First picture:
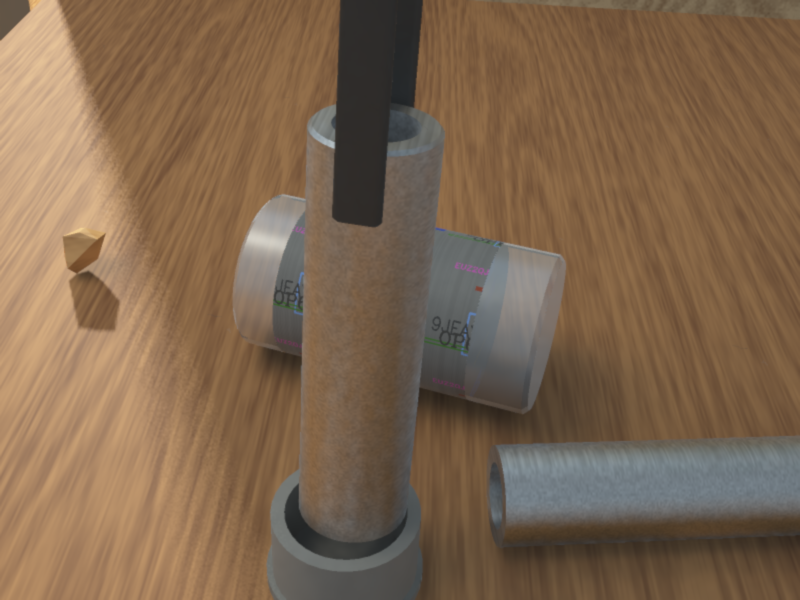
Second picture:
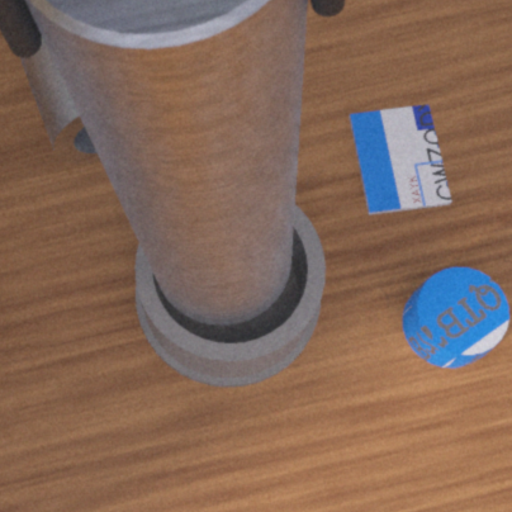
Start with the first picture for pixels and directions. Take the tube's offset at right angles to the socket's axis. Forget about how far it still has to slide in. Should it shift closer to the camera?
Yes
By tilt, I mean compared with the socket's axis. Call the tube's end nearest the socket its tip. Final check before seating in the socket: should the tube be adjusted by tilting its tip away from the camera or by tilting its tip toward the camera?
It should be adjusted by tilting its tip 4° away from the camera.
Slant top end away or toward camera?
toward
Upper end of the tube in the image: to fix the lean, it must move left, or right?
left
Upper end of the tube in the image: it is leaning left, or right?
right
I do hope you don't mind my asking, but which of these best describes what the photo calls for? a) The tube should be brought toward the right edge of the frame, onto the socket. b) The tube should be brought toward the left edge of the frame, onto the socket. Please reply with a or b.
b
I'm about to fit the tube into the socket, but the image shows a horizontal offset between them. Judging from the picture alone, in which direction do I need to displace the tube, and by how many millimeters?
Left, 2.2 mm.
